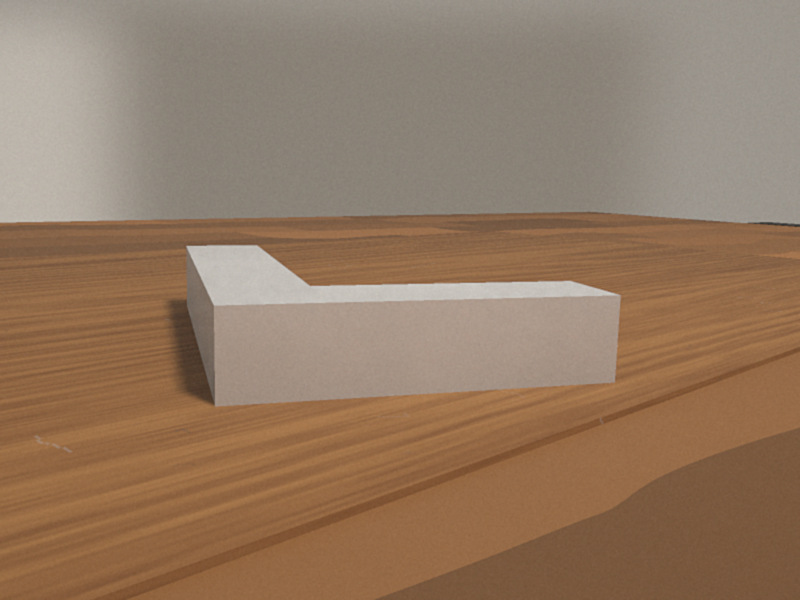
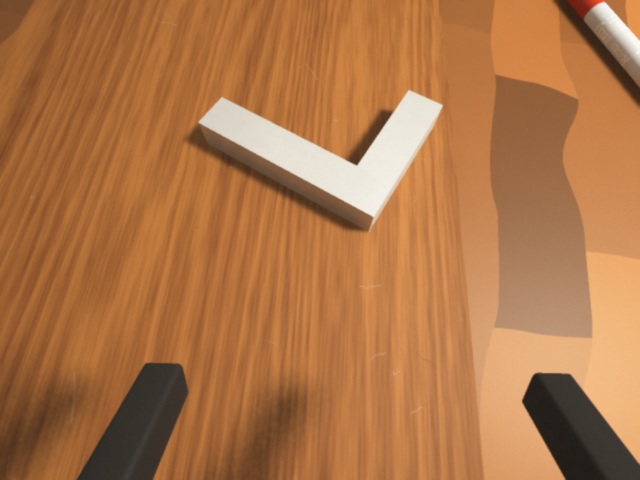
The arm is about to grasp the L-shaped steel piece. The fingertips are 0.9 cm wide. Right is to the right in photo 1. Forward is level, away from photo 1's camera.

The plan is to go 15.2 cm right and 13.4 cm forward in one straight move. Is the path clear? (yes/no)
yes
